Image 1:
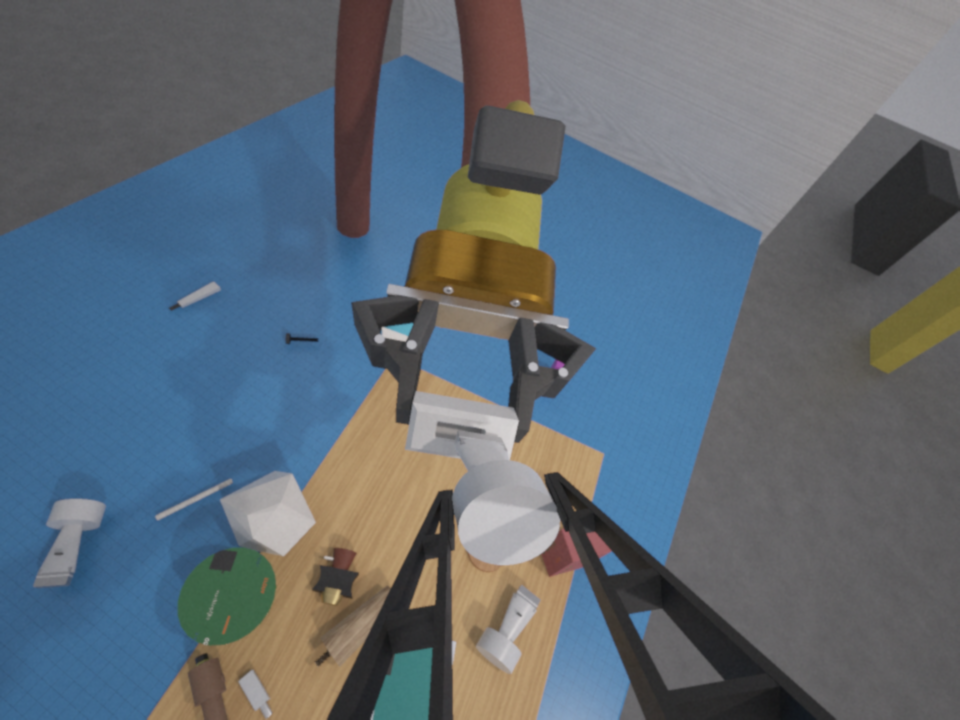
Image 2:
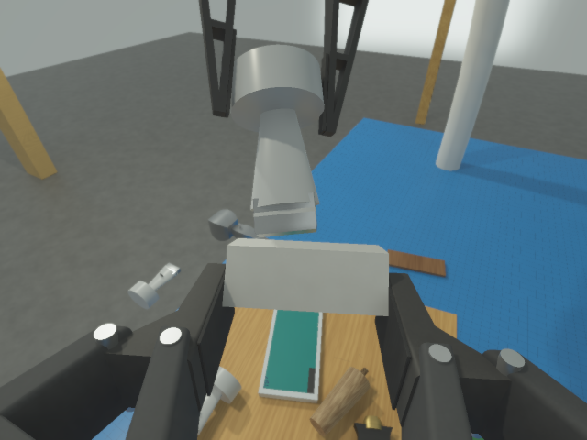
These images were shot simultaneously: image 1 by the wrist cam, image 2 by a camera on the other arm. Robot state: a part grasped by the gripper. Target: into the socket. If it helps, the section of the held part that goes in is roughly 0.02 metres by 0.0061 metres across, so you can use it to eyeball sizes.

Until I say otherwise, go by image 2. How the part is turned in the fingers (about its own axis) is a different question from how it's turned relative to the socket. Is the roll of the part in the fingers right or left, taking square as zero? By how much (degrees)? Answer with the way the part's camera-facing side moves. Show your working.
Across its tip, its midline runs from [257, 236] to [316, 230]
Square in the fingers, that would run from [258, 233] to [314, 232]
So it's rolled about 23° left
Answer: 23 deg left
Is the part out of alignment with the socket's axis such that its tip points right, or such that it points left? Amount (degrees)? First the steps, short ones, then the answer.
Tip at [286, 233]
50 mm back along its center line: [276, 96]
If it were straight, that would be at [295, 91]
The difference has a component of 18.6 px left
At about 2.83 px/mm, that's 18.6 / 2.83 = 6.6 mm
Its rear end leans asin(6.6 / 50) = 8° that way, so its tip points right
Answer: 8 deg right
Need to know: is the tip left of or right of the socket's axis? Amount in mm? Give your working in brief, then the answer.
Tip at [286, 233], socket at [311, 243]
Gap along the axis ≈ 3.0 mm
Pushed straight in, it lands at [286, 242]
Its miss has a component of 25.0 px left
Scale that way ≈ 3.11 px/mm
Offset = 25.0 / 3.11 = 8.0 mm
Answer: 8.0 mm left
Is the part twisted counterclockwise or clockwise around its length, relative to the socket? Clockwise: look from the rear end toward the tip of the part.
Clockwise
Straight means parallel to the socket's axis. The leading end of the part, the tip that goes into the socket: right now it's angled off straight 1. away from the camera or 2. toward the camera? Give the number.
2
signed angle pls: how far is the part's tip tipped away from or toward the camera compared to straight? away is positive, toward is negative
-4°
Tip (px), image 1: [477, 439]
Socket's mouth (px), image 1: [459, 433]
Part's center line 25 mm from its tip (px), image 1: [489, 469]
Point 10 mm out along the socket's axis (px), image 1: [459, 442]
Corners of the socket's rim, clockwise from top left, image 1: [437, 422], [484, 430], [481, 445], [434, 437]
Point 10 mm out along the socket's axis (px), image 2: [312, 213]
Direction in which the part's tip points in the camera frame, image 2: [0.08, 0.97, -0.23]
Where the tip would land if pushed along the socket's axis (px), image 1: [477, 437]
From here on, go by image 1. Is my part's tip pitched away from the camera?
No.
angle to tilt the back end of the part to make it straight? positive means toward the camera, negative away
+6°
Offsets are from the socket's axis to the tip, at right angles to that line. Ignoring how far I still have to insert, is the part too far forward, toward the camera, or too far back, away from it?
It's too far back.
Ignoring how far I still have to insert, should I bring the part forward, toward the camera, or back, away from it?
I should bring it forward.
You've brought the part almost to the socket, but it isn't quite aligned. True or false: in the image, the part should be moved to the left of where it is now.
True
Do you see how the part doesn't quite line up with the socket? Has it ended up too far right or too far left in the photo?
It's ended up too far right.
